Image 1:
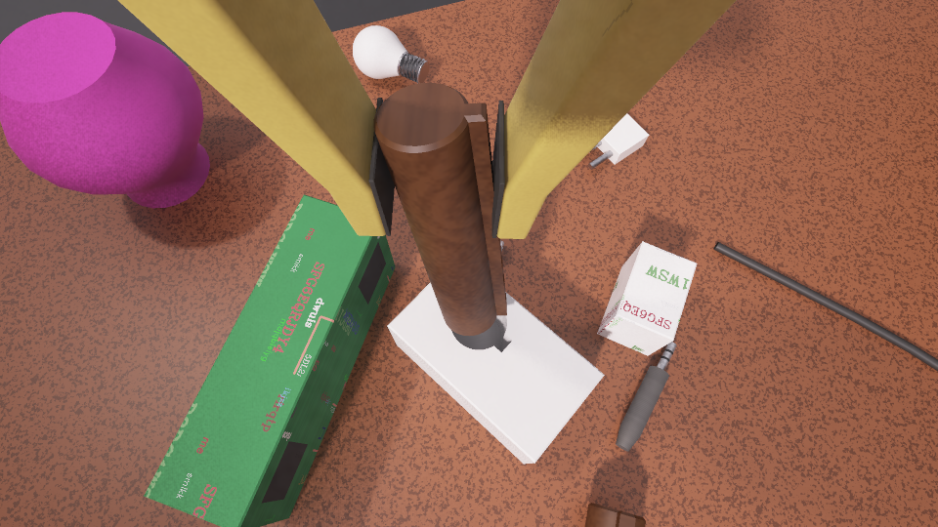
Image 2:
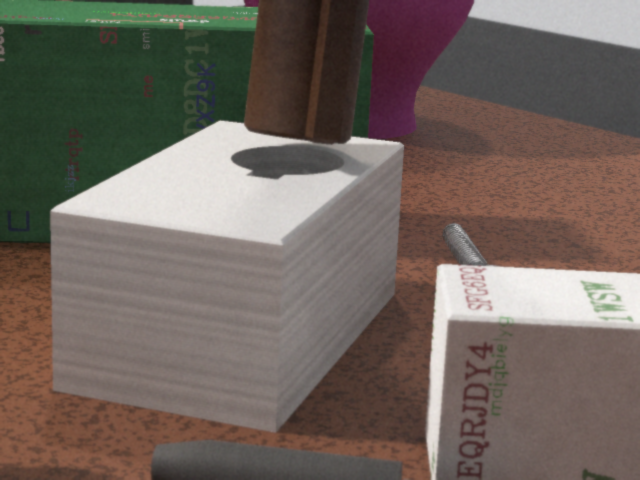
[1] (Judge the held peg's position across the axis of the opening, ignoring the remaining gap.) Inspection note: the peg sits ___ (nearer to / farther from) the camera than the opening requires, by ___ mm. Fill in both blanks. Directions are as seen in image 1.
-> Farther from, 3 mm
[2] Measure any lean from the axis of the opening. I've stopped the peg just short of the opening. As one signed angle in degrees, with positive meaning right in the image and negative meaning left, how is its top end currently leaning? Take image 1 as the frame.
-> -8°
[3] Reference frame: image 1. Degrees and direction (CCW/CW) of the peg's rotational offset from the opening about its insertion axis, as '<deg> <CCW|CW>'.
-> 41 CCW
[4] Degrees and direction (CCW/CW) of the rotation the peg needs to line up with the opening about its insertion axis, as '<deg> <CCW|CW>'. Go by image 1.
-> 41 CW
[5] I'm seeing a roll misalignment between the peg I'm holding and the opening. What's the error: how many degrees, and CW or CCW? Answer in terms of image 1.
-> 41° CCW
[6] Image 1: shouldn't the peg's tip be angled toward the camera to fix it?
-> no
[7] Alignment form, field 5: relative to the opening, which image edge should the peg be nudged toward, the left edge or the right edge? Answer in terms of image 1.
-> Right edge
